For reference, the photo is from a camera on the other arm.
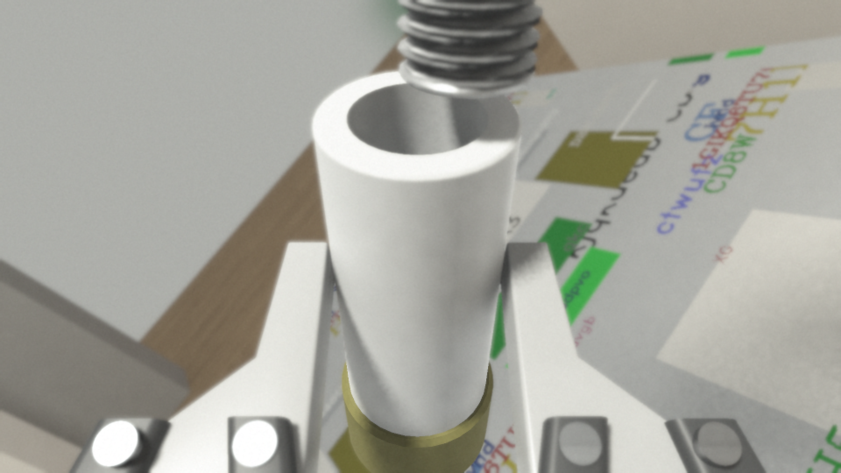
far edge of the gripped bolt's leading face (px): [465, 55]
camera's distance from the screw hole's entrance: 6.9 cm
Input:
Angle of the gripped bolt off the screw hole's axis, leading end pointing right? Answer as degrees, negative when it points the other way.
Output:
0
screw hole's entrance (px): [417, 115]
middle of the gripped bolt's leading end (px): [466, 75]
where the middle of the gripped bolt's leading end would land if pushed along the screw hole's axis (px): [464, 114]
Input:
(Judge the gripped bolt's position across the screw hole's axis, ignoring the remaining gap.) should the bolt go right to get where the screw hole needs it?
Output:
no
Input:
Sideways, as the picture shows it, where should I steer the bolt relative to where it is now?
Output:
Further left
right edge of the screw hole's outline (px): [488, 117]
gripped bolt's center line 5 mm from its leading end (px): [468, 30]
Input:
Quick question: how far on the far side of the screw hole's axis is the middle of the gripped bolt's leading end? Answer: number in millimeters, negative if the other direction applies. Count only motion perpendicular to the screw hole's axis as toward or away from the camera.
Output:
0.5
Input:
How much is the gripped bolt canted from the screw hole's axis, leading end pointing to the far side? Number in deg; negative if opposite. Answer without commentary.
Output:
-7
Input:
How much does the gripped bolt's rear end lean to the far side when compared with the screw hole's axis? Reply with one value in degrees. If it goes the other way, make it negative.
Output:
7
